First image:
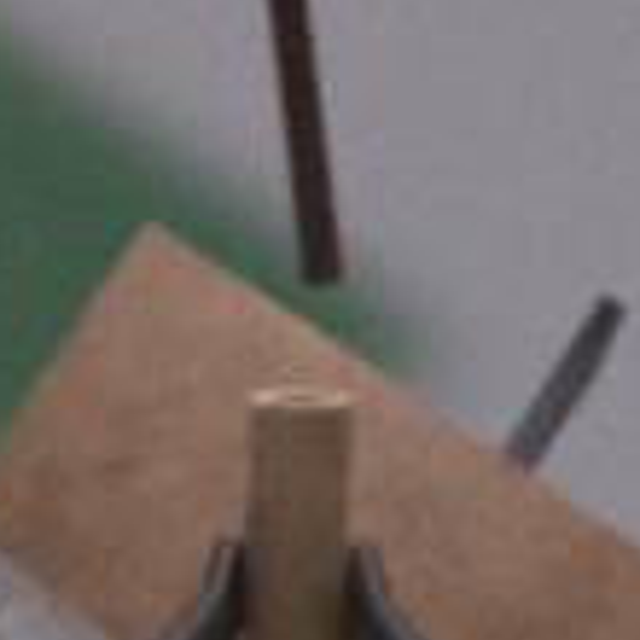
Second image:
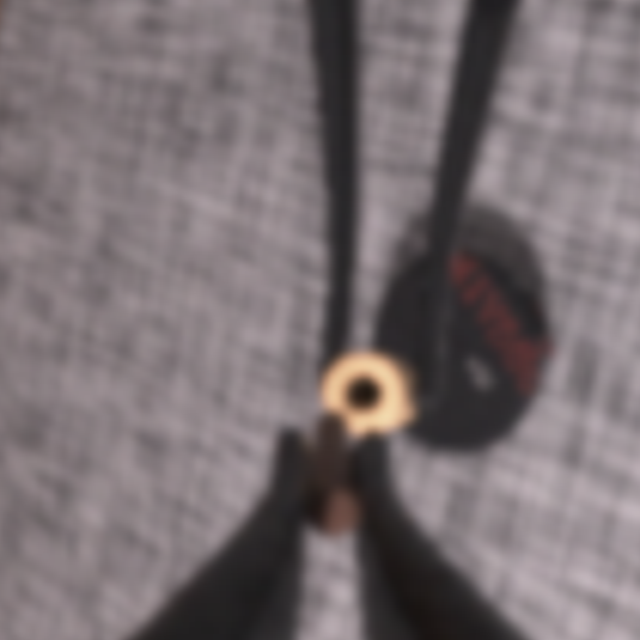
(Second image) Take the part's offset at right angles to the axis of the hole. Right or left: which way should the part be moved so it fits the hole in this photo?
right
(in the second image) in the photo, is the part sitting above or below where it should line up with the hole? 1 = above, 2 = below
2
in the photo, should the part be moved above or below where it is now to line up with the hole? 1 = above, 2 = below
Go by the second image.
1
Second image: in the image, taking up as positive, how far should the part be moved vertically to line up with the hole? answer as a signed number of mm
+4 mm
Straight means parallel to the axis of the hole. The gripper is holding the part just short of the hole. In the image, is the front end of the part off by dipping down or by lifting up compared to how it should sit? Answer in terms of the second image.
up
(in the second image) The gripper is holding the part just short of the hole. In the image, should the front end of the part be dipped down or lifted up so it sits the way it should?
down
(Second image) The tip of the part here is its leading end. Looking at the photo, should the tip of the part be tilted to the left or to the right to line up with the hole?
To the right.
